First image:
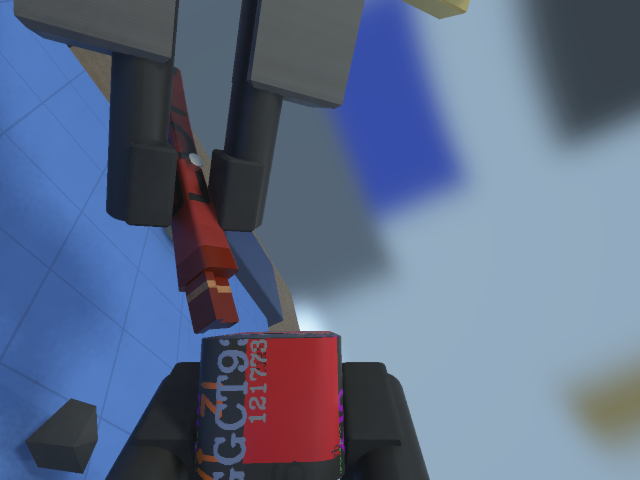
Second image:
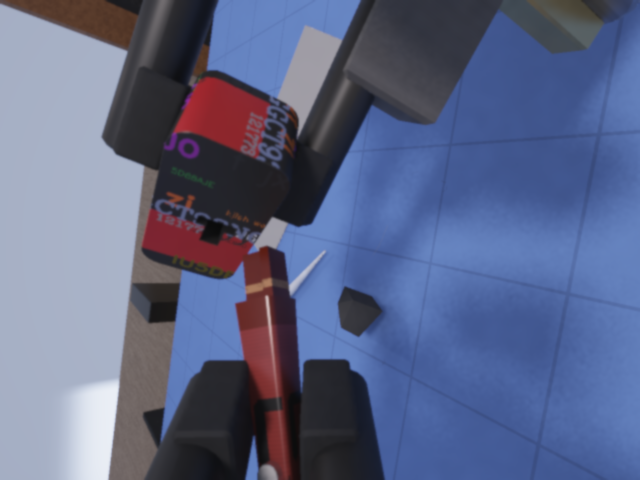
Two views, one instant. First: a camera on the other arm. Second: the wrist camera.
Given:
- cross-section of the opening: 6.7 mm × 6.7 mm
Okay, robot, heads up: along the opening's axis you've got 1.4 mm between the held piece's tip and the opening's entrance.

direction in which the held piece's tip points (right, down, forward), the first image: [0.35, 0.84, -0.41]
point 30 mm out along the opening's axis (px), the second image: [158, 419]
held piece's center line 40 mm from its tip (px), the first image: [177, 154]
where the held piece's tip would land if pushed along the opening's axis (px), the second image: [262, 246]
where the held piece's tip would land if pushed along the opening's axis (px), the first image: [220, 334]
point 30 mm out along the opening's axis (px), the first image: [275, 174]
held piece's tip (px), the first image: [220, 325]

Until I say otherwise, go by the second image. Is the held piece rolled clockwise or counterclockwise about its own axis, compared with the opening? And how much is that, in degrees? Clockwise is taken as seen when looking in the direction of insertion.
clockwise, 38°

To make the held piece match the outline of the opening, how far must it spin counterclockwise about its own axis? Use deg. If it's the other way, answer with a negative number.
38

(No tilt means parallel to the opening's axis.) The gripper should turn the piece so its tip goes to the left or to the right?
So the tip goes to the right.

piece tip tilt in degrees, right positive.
-17
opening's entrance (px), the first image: [272, 333]
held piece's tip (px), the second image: [261, 252]

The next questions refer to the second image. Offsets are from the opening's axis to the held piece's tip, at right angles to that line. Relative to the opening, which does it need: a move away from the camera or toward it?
toward

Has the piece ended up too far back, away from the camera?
Yes
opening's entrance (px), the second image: [213, 233]

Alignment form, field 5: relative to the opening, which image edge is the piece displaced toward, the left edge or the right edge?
Right edge

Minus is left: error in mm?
9.0 mm

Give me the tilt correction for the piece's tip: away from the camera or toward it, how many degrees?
Away from the camera, 16°

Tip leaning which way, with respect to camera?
Toward the camera.
